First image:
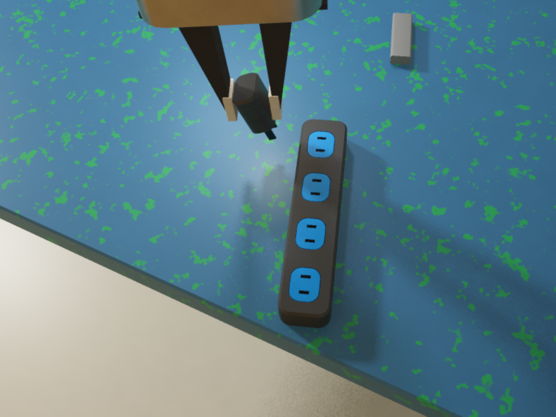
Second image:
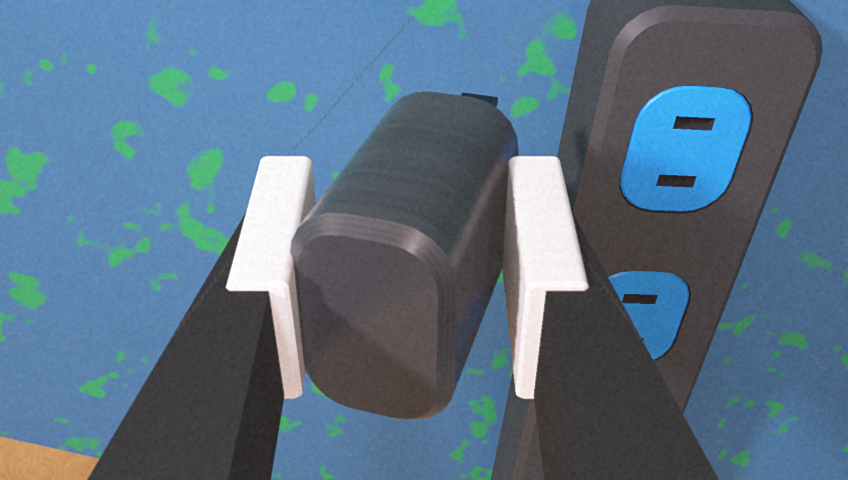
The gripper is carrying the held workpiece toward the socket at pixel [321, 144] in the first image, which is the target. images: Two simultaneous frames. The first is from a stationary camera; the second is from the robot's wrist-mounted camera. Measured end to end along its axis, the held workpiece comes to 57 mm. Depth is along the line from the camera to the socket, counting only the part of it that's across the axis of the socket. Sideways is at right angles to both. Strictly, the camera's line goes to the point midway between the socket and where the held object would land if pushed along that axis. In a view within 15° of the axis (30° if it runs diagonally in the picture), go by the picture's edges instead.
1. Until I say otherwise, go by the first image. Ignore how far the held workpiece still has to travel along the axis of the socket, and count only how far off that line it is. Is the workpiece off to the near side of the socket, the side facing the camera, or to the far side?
far
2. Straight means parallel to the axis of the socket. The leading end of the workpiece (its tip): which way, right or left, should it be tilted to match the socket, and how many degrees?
Left, 19°
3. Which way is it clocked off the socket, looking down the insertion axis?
Counterclockwise
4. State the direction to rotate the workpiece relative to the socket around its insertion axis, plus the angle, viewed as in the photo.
clockwise, 5°
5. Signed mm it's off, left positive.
39 mm
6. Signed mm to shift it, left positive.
-39 mm
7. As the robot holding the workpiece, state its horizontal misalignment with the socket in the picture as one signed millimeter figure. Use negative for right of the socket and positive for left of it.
+39 mm
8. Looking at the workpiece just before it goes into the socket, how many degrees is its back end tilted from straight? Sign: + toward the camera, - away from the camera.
-4°
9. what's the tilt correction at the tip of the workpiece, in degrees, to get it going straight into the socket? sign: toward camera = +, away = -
-4°
